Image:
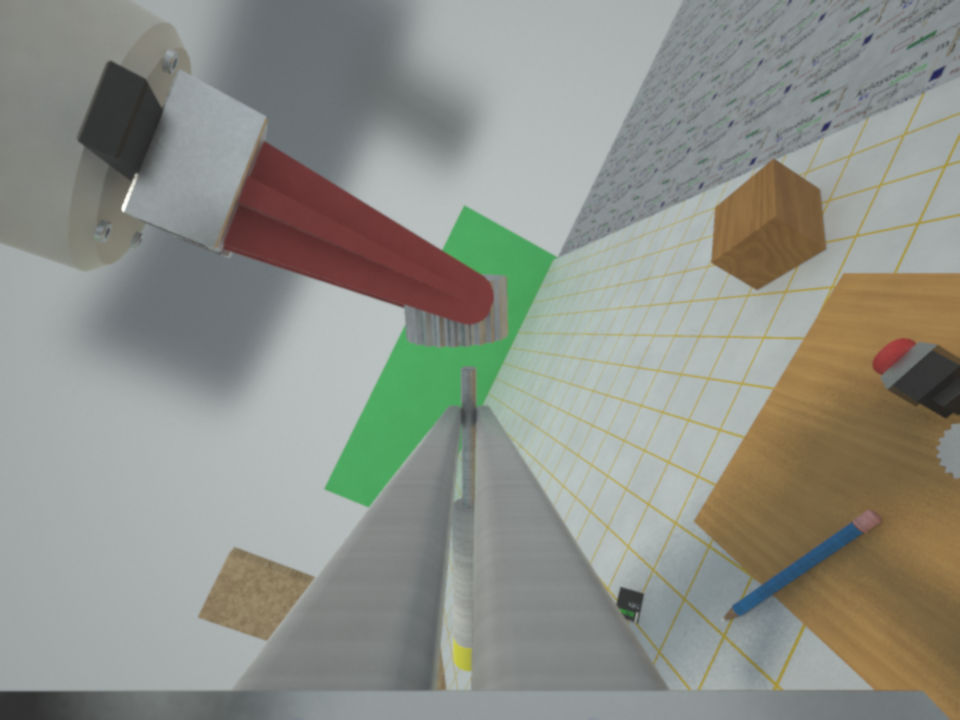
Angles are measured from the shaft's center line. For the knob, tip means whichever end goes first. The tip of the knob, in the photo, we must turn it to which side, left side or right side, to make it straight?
left
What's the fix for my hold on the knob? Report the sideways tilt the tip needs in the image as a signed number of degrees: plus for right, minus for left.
-2°
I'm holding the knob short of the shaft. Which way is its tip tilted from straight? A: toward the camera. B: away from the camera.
B
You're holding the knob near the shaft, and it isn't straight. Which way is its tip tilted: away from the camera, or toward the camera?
away
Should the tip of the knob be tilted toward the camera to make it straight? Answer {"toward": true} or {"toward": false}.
{"toward": true}
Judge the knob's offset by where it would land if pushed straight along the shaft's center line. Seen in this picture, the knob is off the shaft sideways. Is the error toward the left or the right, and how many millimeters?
Toward the left, 4 mm
